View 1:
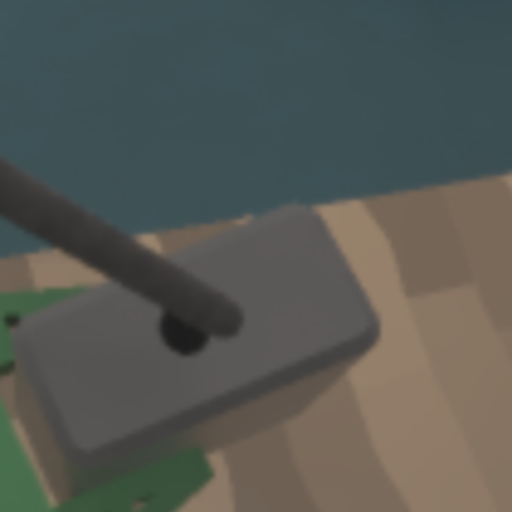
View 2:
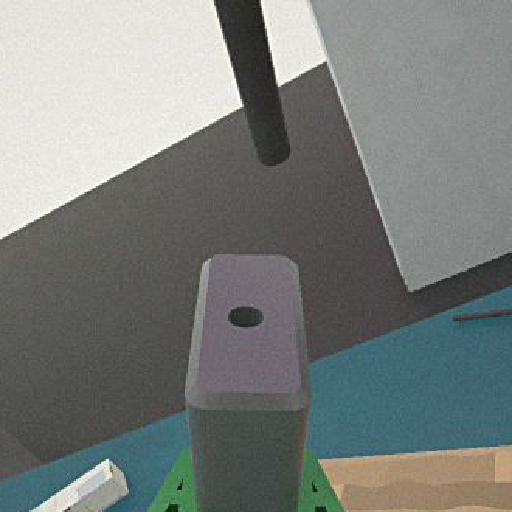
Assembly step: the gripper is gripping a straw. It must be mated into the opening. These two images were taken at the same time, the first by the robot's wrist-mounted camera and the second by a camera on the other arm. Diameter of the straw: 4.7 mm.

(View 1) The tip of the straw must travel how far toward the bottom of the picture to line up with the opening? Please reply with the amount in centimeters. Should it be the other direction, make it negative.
-0.34

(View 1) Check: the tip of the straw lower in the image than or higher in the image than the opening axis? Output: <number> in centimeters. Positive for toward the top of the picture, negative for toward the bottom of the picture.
-0.34

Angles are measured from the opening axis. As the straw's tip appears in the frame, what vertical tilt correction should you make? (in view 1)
Tip tilted up

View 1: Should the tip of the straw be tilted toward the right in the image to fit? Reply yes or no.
no

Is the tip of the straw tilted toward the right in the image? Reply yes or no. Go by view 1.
yes
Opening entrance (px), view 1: (184, 329)
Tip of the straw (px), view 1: (222, 317)
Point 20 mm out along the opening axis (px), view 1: (198, 299)
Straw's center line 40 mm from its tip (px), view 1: (58, 221)
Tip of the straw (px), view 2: (273, 153)
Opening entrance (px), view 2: (245, 316)
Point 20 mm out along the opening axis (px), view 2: (246, 206)
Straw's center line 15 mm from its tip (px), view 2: (249, 51)
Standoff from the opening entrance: 2.77 cm
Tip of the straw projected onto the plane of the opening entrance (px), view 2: (267, 316)
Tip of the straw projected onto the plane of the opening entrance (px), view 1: (199, 357)

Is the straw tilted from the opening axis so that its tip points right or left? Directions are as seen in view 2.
Right

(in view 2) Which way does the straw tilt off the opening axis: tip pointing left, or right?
Right
